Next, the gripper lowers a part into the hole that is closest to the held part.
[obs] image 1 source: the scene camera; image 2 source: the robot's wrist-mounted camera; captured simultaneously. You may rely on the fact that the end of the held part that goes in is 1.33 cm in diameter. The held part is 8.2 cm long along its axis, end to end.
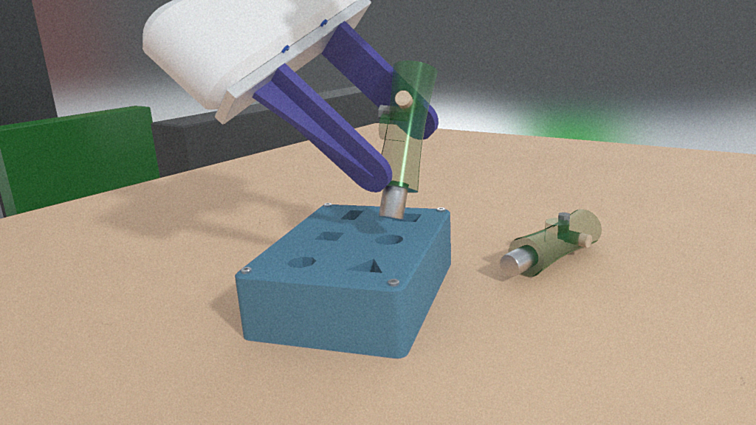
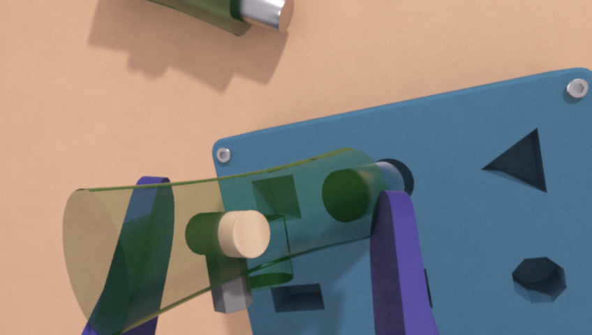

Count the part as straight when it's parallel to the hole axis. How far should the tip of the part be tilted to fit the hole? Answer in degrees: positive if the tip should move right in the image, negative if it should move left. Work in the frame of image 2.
-26°
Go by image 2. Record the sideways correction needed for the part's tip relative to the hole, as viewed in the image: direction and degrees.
Left, 26°
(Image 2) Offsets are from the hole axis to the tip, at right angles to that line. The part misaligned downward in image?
No
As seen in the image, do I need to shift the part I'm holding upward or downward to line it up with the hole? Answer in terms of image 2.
downward
